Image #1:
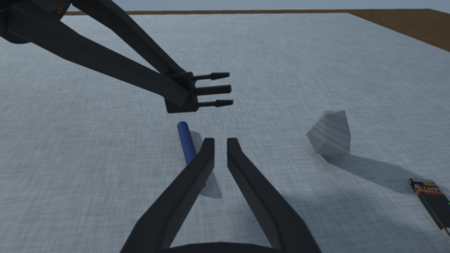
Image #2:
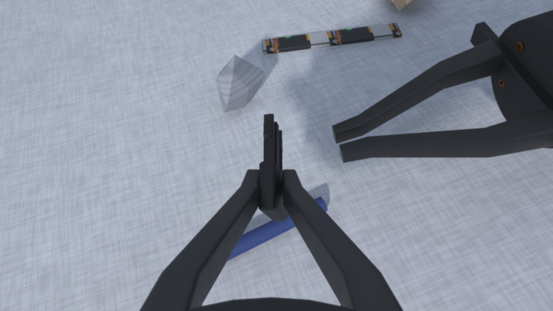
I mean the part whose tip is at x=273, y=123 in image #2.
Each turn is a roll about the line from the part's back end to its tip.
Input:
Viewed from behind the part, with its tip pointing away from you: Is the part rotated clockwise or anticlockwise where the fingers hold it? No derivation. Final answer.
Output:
Anticlockwise
